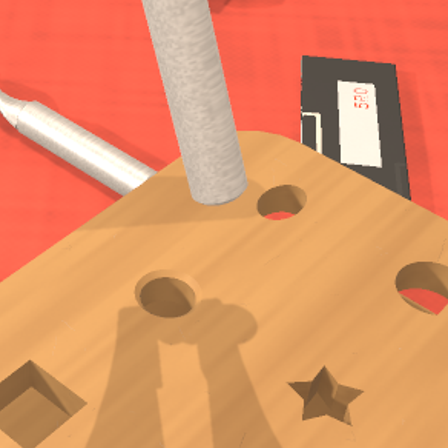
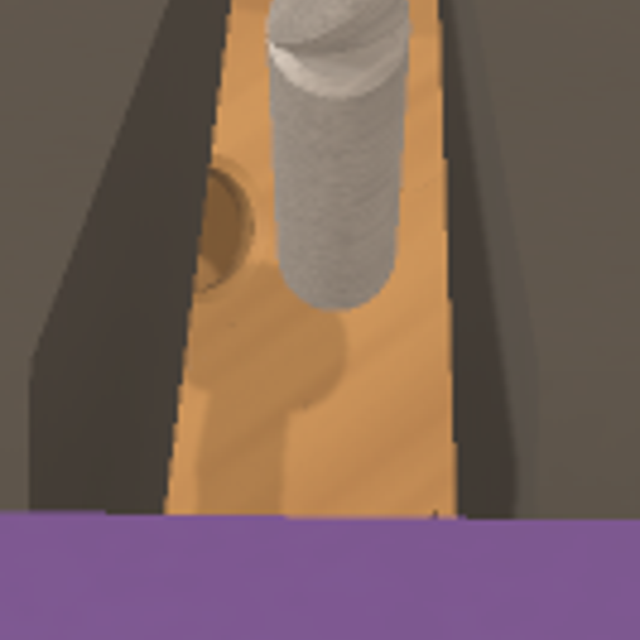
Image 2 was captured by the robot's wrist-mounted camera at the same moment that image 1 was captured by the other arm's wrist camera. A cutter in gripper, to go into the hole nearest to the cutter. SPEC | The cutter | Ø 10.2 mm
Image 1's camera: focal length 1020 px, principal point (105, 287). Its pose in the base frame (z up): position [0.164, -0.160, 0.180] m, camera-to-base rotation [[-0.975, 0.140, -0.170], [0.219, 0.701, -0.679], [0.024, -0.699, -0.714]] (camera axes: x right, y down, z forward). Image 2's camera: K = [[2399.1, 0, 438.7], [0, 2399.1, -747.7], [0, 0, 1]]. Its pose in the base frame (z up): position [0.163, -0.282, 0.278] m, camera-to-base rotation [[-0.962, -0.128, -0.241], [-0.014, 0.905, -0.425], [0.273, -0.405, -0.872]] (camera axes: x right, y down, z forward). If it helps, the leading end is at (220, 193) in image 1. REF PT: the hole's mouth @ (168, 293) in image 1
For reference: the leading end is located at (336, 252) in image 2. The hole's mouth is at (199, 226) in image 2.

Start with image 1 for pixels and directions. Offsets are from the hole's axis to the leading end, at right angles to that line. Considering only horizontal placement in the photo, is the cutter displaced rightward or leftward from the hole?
It's displaced rightward.
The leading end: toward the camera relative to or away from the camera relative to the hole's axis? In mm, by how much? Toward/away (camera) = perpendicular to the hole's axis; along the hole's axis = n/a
toward, 0.5 mm
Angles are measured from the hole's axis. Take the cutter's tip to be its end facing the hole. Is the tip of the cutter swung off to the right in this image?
Yes.
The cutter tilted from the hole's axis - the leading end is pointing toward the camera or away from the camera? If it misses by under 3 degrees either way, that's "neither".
toward
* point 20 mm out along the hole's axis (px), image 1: (175, 217)
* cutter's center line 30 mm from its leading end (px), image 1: (183, 35)
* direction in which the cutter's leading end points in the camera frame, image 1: [0.26, 0.81, 0.52]
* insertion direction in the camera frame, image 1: [-0.02, 0.70, 0.71]
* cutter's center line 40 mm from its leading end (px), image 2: (338, 64)
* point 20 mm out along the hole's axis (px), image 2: (241, 215)
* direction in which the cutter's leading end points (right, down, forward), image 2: [-0.04, 0.66, 0.75]
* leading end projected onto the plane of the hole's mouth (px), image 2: (269, 264)
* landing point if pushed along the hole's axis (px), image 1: (206, 299)
